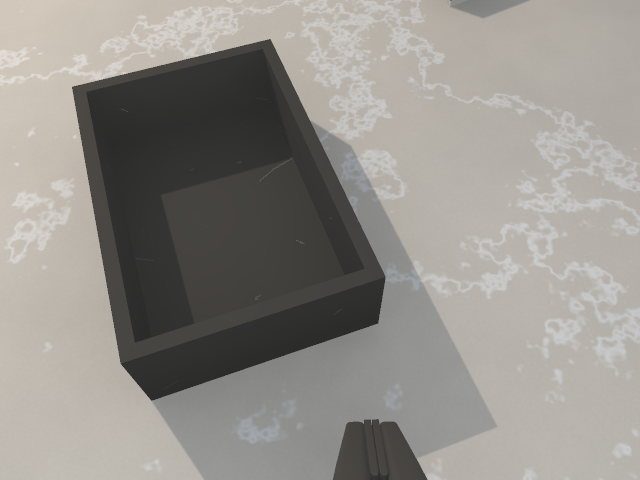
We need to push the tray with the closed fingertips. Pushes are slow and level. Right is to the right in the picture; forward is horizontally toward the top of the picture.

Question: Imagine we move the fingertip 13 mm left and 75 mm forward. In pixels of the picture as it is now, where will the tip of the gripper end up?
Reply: (316, 202)

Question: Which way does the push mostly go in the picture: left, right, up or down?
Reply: up

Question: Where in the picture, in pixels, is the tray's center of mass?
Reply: (219, 206)

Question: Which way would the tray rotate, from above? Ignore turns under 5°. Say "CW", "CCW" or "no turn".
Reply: CCW
